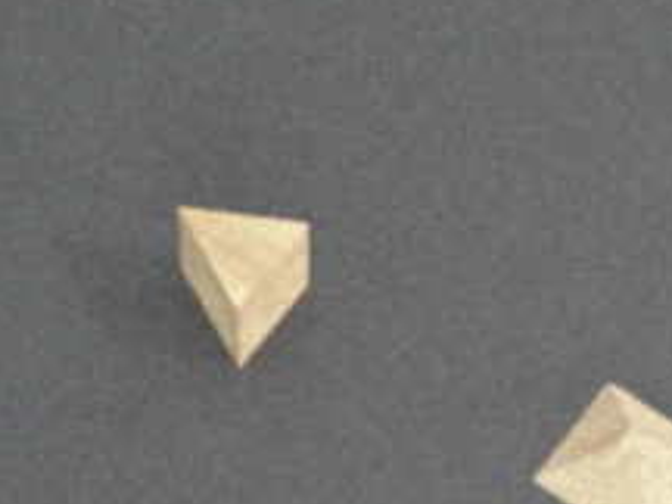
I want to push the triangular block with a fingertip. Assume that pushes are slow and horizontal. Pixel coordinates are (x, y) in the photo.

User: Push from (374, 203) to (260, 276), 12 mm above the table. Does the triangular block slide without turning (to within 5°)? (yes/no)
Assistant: no
